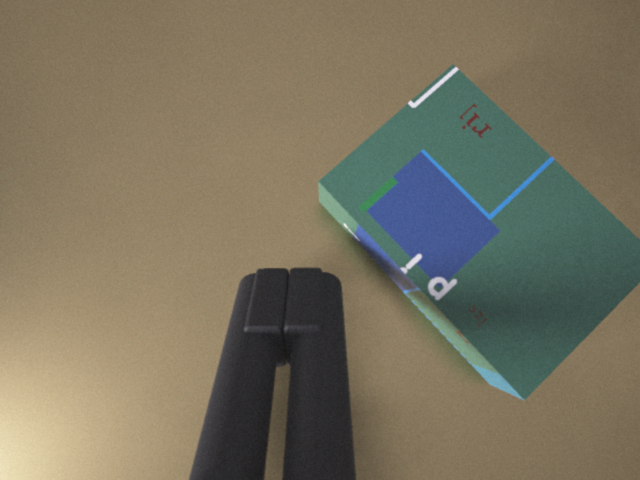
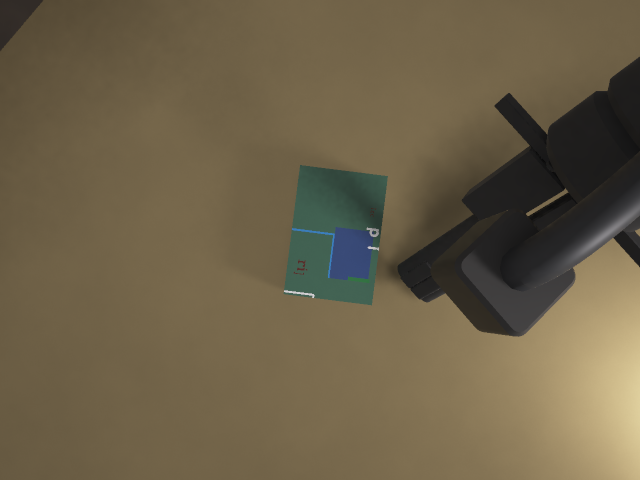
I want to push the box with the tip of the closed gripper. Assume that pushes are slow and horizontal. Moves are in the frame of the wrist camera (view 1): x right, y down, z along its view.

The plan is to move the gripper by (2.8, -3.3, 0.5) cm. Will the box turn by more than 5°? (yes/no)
yes

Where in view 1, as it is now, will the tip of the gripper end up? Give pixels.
(380, 178)

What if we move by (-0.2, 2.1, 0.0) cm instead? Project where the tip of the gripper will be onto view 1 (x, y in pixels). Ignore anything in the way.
(285, 357)

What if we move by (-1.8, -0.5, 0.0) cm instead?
(229, 270)
